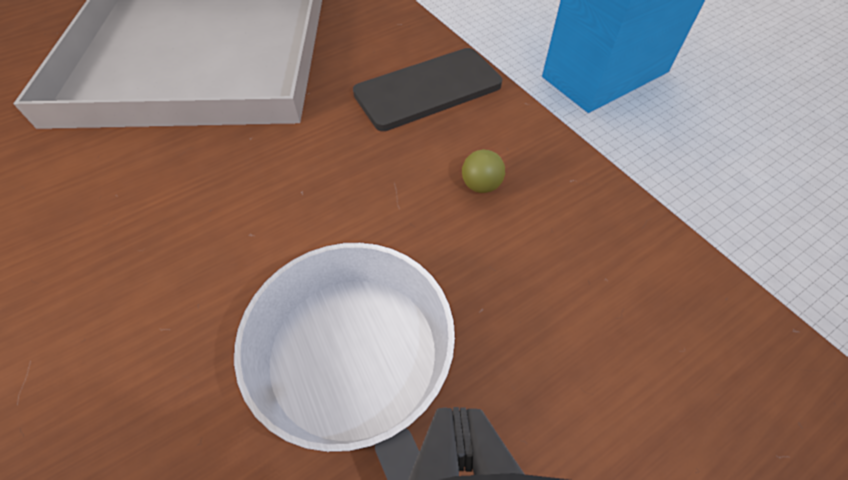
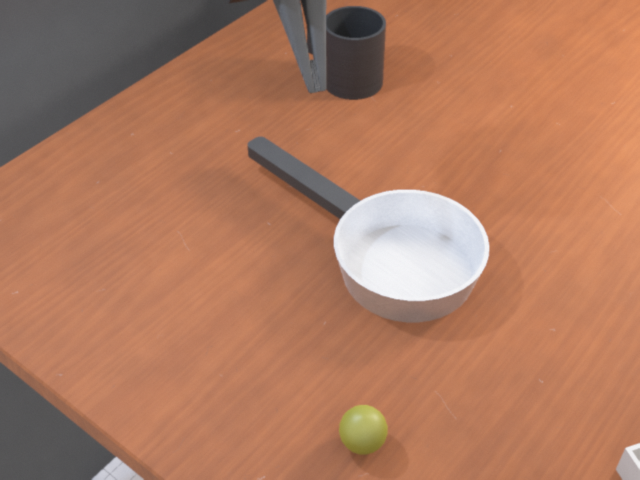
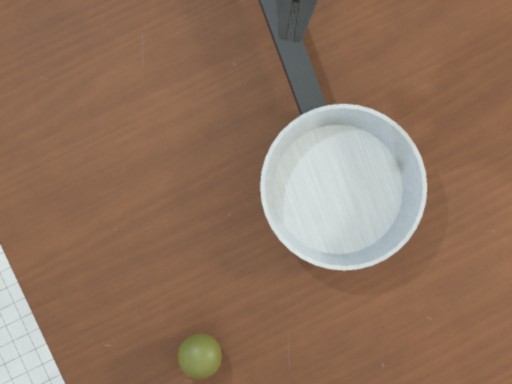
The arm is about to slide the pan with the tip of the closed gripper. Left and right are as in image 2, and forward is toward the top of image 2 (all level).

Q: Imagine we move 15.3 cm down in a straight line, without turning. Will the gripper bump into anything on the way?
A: Yes
